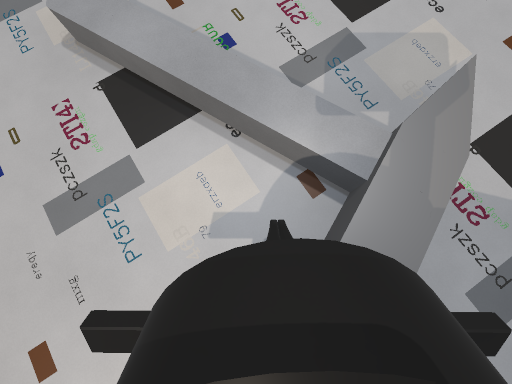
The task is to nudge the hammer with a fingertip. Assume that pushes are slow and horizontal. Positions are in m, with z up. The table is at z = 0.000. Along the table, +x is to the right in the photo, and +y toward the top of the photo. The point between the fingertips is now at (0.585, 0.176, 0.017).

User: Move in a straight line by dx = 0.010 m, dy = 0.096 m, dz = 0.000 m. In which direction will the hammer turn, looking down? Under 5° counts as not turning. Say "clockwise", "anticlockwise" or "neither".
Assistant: clockwise

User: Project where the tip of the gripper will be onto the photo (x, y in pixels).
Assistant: (291, 58)
